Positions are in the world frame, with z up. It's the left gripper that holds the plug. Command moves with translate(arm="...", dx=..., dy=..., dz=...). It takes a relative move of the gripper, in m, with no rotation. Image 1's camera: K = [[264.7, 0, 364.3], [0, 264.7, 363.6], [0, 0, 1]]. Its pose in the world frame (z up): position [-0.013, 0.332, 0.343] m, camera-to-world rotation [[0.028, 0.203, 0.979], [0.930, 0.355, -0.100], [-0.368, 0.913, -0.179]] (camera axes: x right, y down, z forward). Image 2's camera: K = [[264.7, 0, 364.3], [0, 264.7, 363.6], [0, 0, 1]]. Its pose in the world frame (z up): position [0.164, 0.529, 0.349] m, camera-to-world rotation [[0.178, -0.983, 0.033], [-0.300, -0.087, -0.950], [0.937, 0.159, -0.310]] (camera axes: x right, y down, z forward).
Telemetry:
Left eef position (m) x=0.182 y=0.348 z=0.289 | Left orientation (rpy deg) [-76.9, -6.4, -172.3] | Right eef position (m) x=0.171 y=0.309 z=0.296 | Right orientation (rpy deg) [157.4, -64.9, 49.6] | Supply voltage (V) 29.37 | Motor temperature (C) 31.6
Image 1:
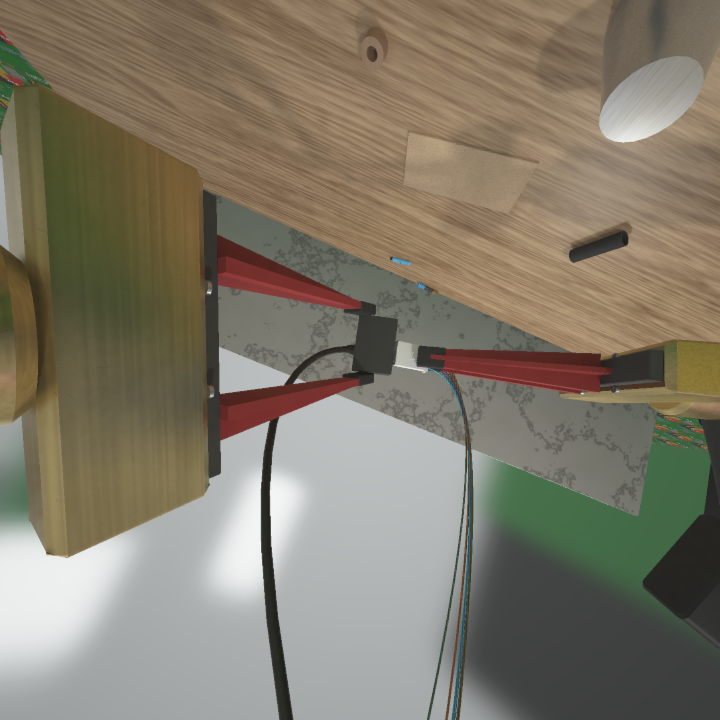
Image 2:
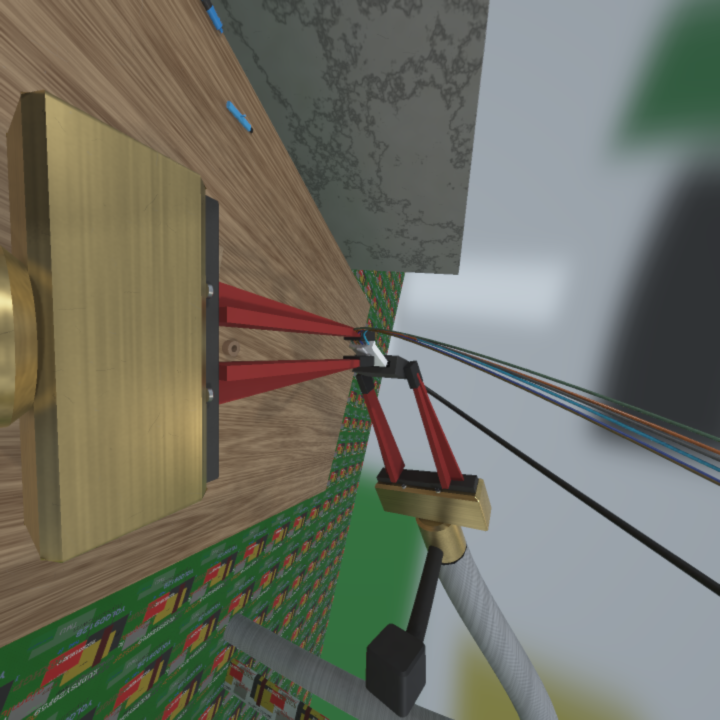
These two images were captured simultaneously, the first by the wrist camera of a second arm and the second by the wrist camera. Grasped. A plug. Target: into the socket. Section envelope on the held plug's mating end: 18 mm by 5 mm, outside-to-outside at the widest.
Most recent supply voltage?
29.37 V
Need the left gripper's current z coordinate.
0.289
